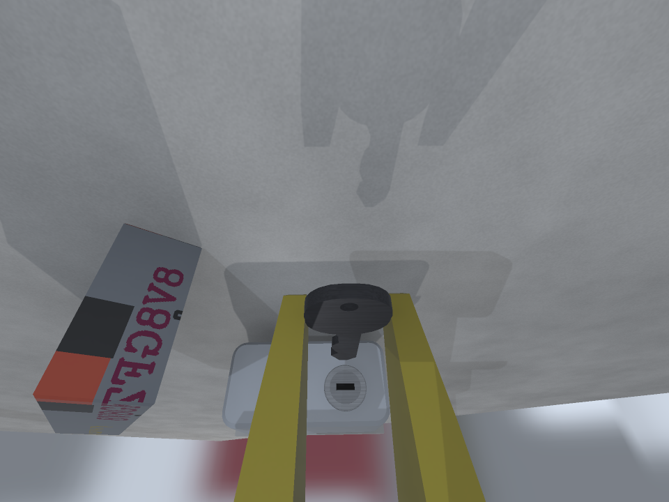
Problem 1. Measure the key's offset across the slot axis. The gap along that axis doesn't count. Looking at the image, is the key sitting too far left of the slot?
Yes
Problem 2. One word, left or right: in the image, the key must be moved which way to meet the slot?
right
